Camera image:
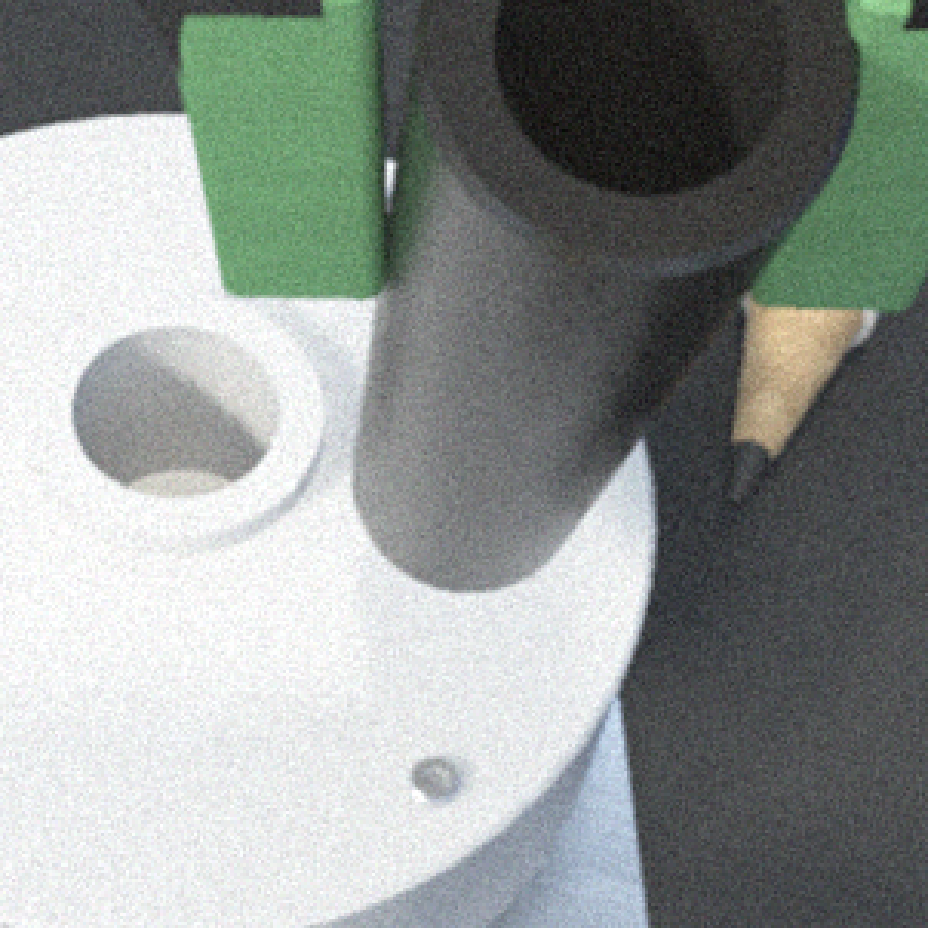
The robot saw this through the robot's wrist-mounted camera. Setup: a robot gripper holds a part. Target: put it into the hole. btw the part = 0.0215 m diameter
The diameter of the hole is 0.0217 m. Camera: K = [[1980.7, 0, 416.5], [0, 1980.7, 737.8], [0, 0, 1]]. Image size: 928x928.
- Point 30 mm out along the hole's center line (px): [165, 216]

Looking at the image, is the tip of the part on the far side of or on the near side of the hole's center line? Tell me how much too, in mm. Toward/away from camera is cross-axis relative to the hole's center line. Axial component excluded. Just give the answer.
Near side, 18.6 mm

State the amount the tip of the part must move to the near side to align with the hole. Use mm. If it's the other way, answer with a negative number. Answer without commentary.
-18.6
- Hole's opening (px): [176, 410]

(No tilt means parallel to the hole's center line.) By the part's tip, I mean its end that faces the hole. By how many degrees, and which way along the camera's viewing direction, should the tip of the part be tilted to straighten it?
20.2° toward the camera

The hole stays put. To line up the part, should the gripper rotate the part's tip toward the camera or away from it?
Rotate the tip 20.2° toward the camera.
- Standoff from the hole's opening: 19.0 mm
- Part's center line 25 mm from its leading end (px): [497, 406]
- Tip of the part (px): [468, 478]
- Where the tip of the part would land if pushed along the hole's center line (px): [448, 582]
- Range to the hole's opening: 20.9 cm
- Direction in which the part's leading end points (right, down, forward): [-0.07, 0.10, 0.99]
